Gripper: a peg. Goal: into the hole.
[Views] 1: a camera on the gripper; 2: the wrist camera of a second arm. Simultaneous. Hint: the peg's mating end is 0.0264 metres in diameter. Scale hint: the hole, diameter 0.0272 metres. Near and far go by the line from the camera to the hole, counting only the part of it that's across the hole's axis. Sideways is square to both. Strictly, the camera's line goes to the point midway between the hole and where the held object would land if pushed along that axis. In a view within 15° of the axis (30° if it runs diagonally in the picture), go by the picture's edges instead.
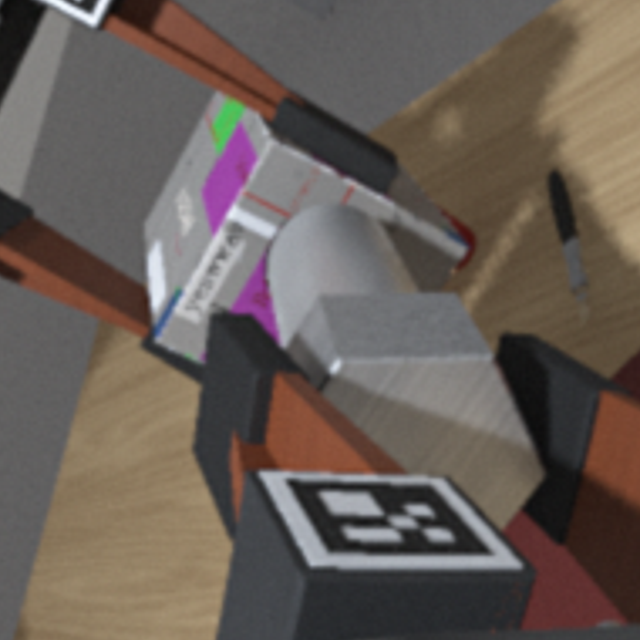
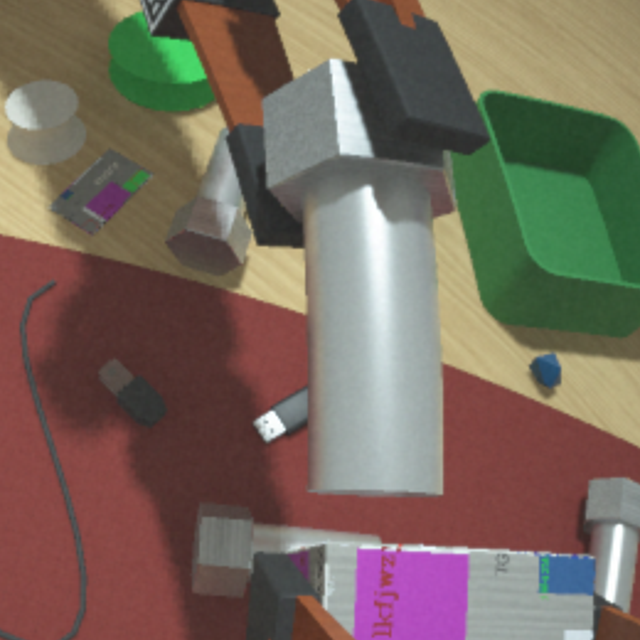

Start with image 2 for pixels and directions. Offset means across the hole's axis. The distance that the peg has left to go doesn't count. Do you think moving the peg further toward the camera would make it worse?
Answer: Yes

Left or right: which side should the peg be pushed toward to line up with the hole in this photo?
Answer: right

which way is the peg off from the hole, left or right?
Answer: left

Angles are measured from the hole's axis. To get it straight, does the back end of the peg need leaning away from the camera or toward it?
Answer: Away from the camera
